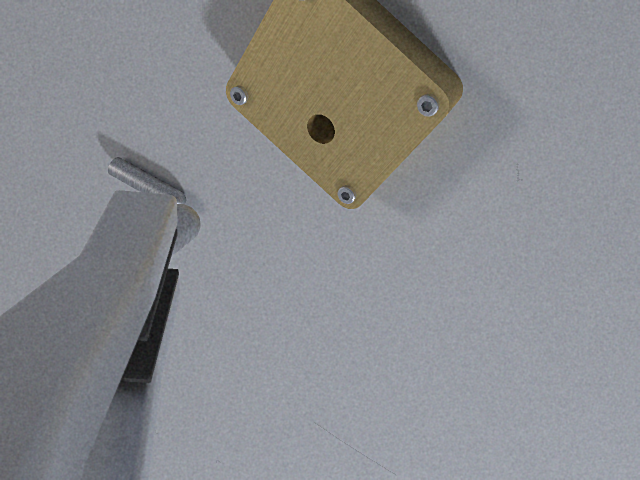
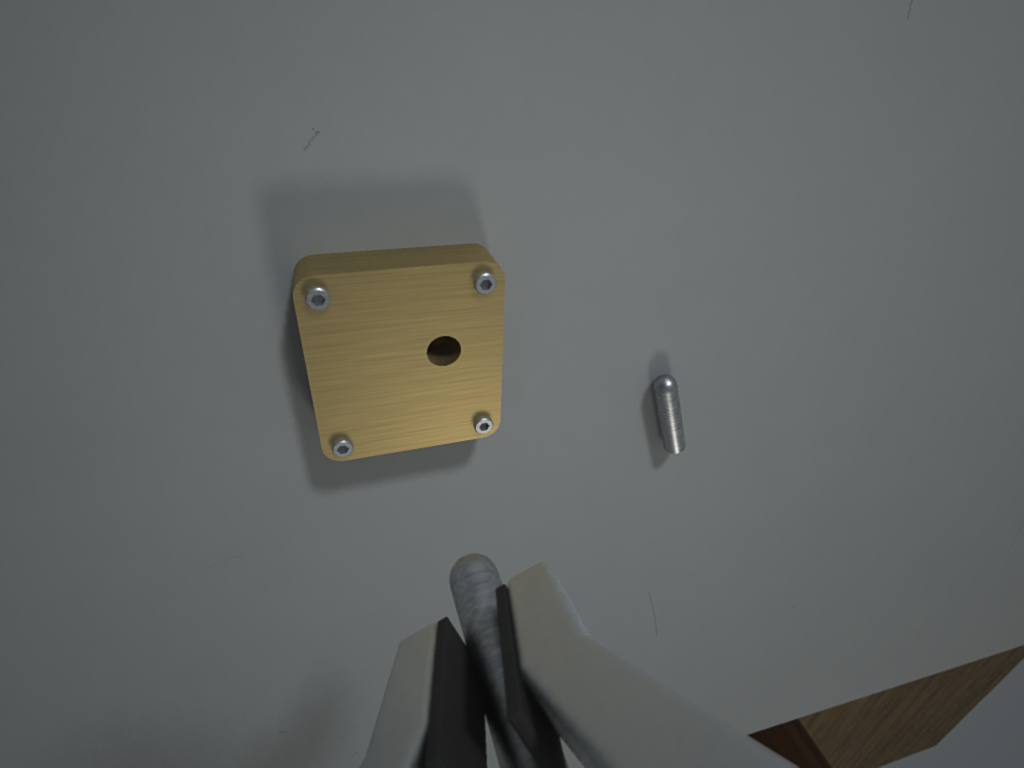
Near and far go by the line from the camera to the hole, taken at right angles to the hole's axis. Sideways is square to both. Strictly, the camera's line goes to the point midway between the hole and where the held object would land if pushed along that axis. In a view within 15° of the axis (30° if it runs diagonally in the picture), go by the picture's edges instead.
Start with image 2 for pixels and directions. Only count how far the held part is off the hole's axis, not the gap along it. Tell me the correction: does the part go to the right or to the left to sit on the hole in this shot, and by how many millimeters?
To the right, 9.7 millimeters

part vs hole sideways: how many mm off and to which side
9.7 mm, left

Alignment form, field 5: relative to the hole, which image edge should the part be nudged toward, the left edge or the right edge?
Right edge

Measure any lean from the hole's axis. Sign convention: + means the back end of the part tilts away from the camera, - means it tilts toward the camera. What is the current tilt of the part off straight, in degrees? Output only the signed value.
+3

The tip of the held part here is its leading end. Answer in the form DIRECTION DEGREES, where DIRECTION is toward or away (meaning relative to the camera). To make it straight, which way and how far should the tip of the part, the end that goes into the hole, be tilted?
away 3

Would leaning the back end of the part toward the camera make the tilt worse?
No
